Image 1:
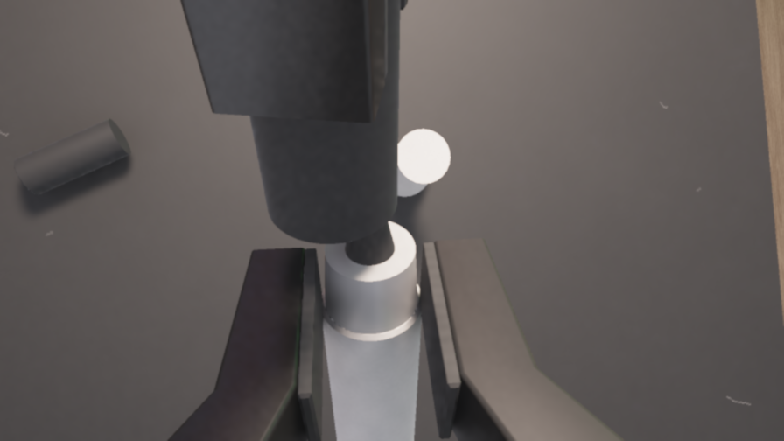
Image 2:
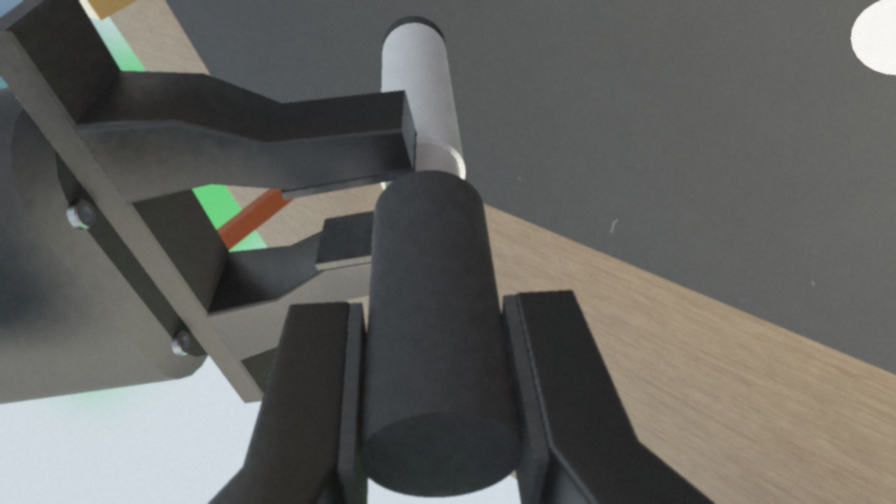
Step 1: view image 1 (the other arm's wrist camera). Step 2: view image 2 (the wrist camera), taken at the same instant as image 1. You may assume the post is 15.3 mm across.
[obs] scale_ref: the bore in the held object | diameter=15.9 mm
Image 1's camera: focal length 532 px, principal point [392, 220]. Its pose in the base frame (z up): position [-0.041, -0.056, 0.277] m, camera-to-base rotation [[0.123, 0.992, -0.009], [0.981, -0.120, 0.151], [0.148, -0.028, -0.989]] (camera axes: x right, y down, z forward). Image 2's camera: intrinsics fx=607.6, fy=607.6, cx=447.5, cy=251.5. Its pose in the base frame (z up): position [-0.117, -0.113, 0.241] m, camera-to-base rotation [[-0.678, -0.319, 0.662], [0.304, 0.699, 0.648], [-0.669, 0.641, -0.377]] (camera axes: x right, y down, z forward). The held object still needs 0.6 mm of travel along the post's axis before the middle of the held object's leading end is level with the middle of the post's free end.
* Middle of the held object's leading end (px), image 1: [333, 201]
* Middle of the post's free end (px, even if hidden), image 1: [368, 210]
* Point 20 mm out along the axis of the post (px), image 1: [365, 78]
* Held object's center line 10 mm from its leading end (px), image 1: [327, 141]
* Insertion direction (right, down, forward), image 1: [-0.01, 0.76, 0.64]
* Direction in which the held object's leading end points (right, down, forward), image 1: [0.00, 0.75, 0.66]
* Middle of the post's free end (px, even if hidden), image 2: [426, 236]
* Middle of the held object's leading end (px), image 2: [429, 214]
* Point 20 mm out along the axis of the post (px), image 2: [432, 322]
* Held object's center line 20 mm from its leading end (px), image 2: [433, 301]
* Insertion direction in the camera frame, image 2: [-0.07, -0.66, 0.75]
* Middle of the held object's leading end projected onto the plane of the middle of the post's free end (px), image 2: [429, 212]
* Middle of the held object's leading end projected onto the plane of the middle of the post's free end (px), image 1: [333, 204]
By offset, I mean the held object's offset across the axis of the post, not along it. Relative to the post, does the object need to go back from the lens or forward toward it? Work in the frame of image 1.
Forward toward the lens, 1.7 mm.
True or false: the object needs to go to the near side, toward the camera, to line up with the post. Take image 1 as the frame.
True
